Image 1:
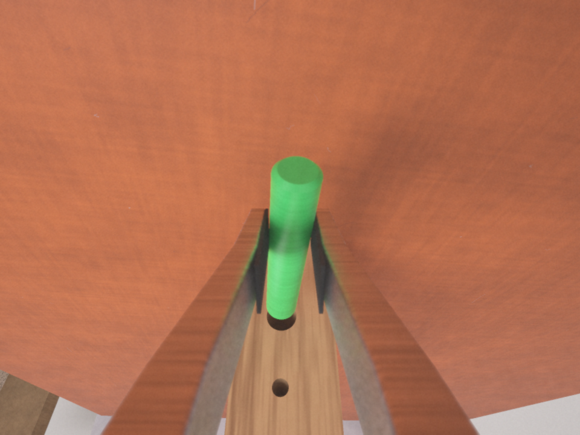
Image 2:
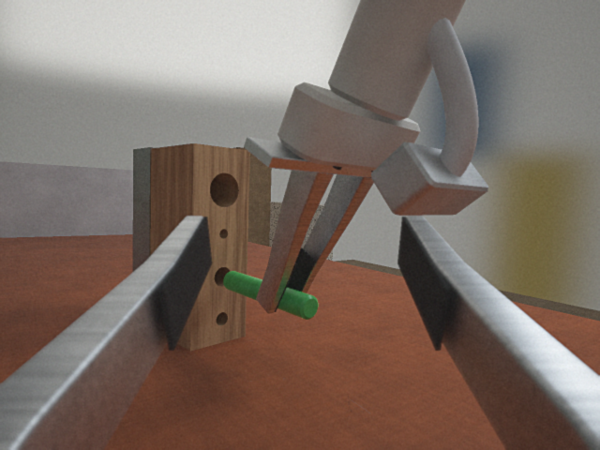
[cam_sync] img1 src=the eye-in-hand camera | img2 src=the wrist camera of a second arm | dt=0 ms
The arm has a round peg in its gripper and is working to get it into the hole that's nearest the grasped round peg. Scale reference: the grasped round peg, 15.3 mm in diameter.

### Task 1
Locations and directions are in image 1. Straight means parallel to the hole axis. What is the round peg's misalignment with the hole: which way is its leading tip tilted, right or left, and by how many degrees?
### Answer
Left, 4.1 degrees
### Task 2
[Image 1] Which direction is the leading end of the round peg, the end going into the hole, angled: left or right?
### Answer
left
